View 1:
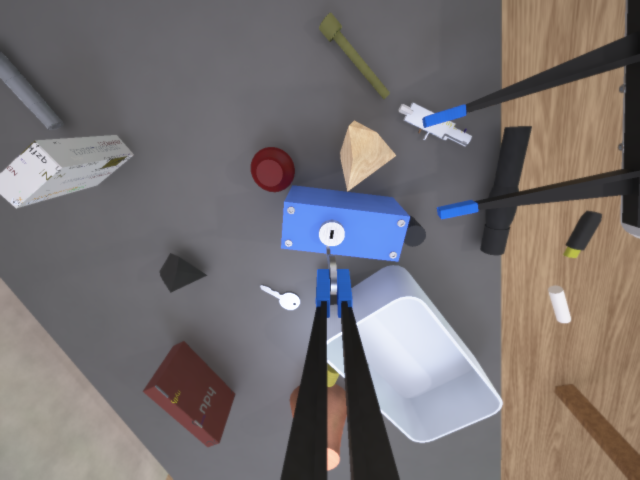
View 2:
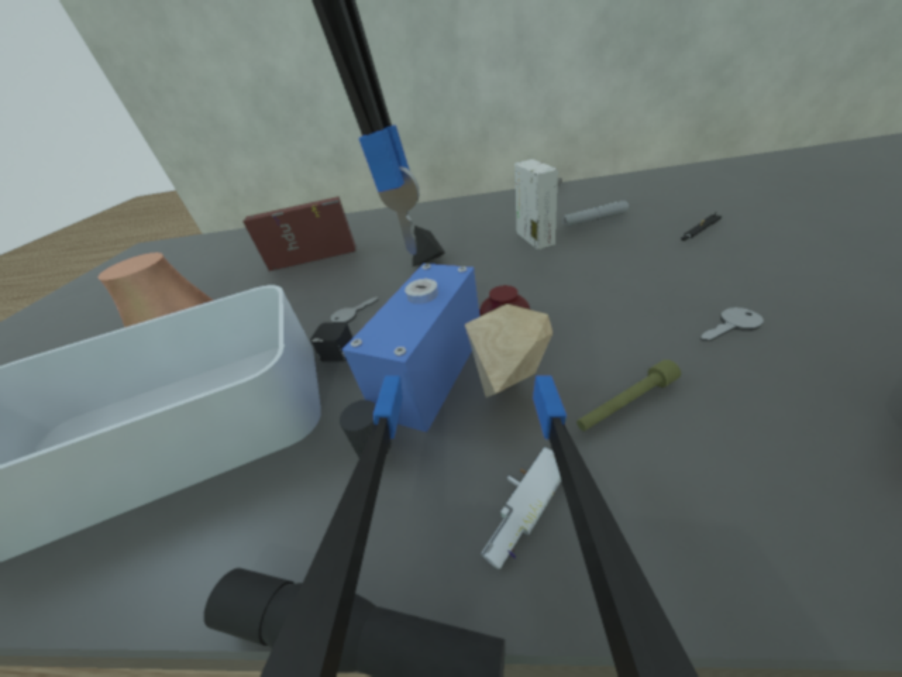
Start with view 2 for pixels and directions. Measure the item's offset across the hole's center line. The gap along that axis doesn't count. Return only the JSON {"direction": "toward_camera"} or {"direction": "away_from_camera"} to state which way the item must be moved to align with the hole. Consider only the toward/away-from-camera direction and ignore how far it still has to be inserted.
{"direction": "toward_camera"}

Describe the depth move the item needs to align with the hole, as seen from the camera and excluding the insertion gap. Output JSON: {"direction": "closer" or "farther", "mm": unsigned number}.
{"direction": "closer", "mm": 3.5}

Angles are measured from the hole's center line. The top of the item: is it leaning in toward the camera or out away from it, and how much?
In toward the camera, 4 degrees
